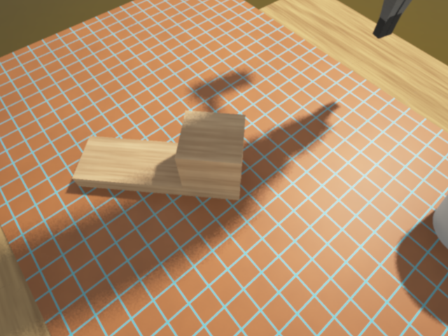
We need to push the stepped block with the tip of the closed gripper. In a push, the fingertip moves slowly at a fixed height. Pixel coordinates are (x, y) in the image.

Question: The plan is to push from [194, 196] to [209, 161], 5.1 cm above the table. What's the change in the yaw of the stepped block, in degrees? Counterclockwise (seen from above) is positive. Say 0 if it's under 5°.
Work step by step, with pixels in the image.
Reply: In the image, it goes mostly up.
The center of mass is at [187, 159]. Projected to the push's height, it's at [184, 146].
The push's line passes right of the center of mass.
Pushing up, right of the center of mass, turns it counterclockwise.
Answer: 14
